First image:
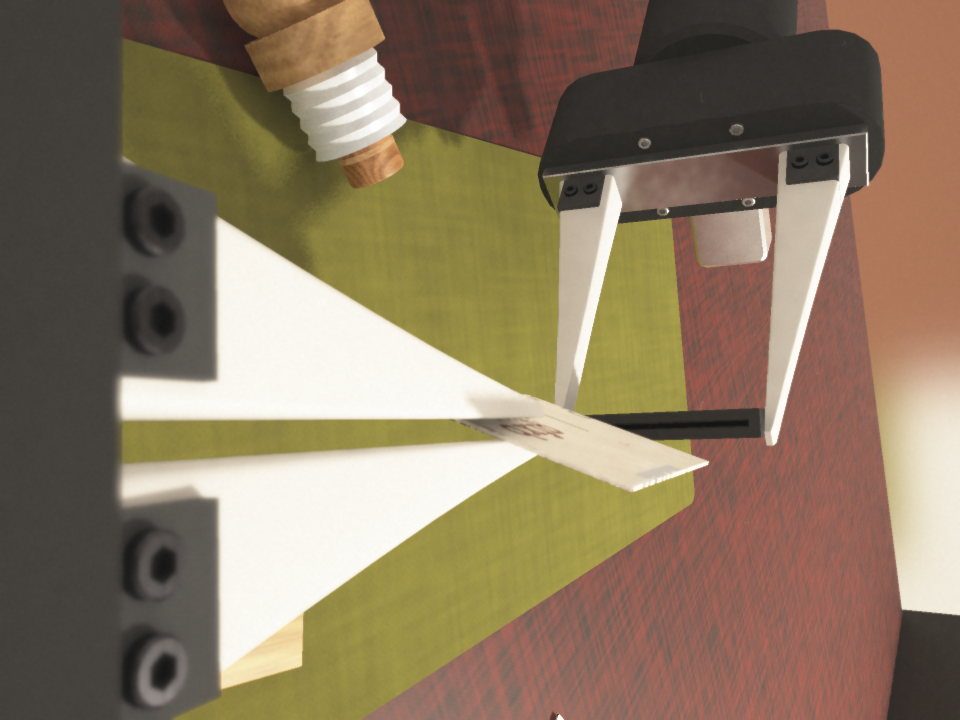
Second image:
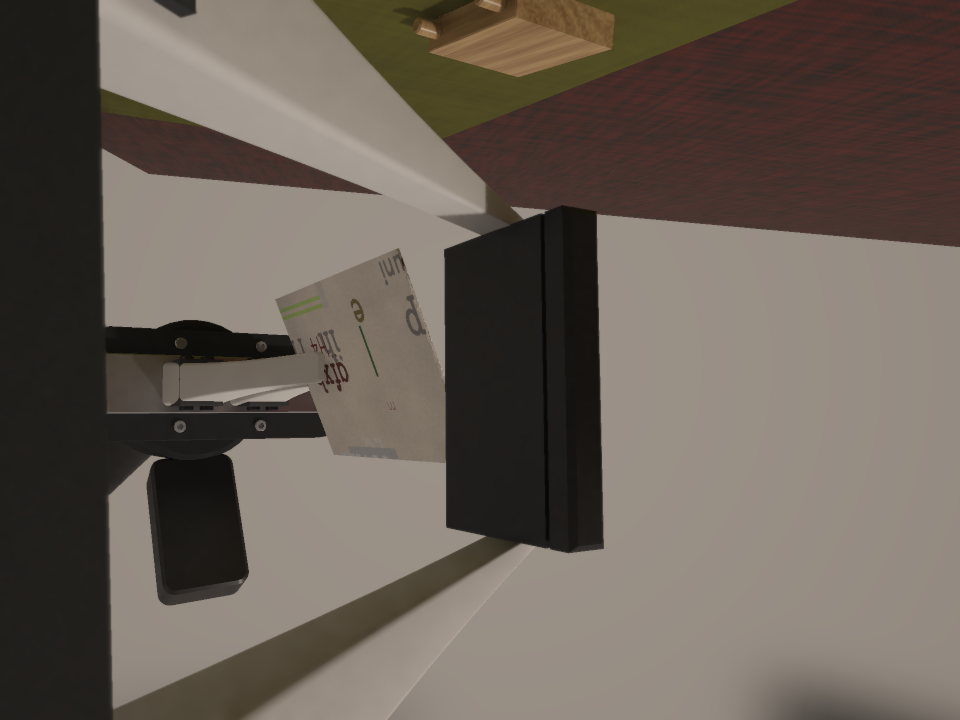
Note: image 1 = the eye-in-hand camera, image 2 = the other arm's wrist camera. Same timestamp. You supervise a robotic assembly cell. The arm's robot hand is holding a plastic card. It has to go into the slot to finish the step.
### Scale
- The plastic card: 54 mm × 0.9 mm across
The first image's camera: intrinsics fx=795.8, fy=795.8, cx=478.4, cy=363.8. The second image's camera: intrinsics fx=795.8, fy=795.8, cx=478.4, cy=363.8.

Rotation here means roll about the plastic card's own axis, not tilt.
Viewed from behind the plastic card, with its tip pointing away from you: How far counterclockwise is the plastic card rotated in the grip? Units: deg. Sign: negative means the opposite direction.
-22
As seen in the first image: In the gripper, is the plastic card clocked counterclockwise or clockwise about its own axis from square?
Clockwise
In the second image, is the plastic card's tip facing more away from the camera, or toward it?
Toward
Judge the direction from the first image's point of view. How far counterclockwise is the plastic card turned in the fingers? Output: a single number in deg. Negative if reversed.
-22
